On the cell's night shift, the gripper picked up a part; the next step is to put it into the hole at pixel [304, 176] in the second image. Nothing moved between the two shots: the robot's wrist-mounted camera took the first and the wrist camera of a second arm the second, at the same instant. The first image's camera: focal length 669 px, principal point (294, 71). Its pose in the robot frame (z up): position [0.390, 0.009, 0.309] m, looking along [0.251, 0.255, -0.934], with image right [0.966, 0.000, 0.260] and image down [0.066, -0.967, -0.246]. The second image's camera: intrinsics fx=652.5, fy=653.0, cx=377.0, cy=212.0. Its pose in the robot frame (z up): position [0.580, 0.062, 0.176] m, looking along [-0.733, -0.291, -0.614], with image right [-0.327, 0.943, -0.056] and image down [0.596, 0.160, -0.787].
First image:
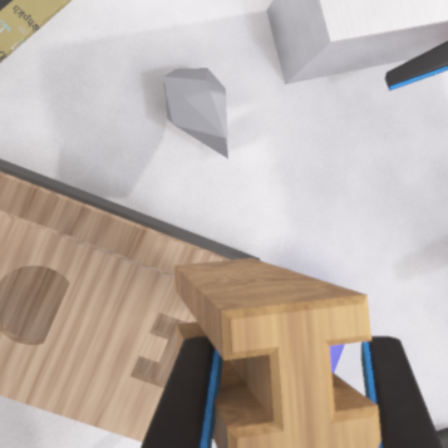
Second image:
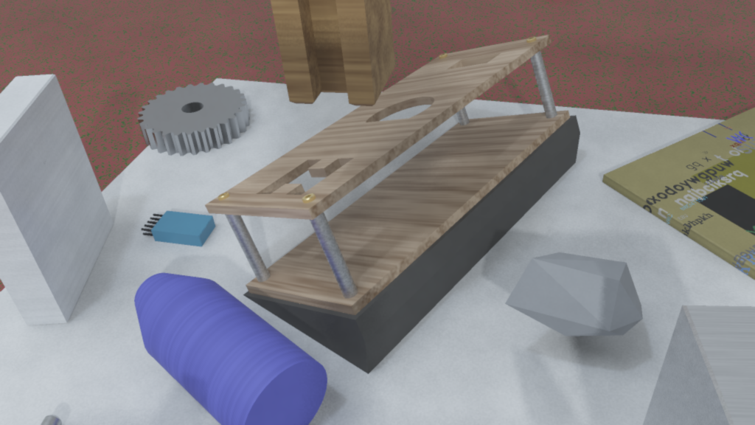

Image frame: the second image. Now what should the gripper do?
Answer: Tilt the part's tail end 12° left and 16° farther from the camera, pivoting on its tip. Turn it 25° clockwise, as seen from its tail end. Move the part 22.2 mm left and 27.7 mm farther from the camera. Then slide it straight in.
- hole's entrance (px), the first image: (177, 356)
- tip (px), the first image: (215, 301)
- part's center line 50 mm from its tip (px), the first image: (241, 326)
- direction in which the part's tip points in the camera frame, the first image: [-0.24, 0.21, 0.95]
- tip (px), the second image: (344, 87)
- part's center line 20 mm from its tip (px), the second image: (335, 19)
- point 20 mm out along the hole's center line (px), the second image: (281, 122)
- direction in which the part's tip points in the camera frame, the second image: [0.09, 0.80, 0.59]
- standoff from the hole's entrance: 28.2 mm
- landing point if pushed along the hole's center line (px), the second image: (378, 173)
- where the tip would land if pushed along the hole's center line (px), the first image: (215, 266)
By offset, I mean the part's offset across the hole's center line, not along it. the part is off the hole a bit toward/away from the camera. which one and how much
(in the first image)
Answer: toward, 33.7 mm
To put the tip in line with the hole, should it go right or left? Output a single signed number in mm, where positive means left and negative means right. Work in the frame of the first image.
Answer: 11.2
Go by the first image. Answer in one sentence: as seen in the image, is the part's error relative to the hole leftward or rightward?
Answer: Its error is rightward.
